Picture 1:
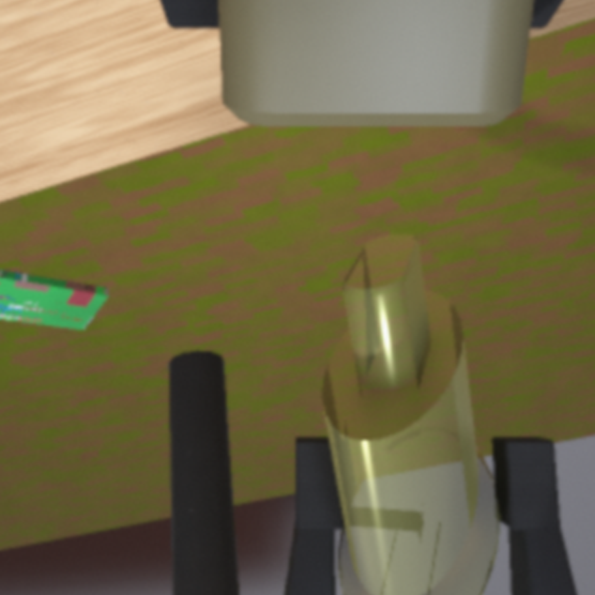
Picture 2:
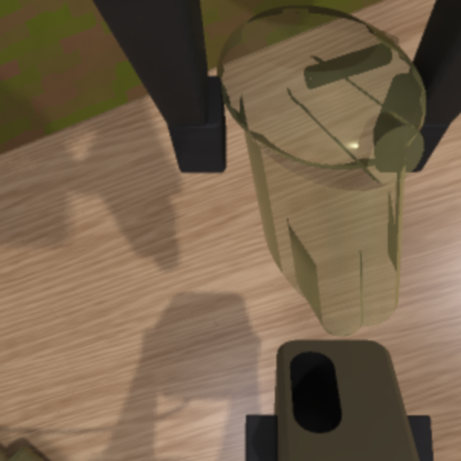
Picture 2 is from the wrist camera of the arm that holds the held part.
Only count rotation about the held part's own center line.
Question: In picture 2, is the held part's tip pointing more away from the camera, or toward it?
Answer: away

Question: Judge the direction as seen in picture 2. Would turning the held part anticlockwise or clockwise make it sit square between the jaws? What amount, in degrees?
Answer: clockwise, 18 deg
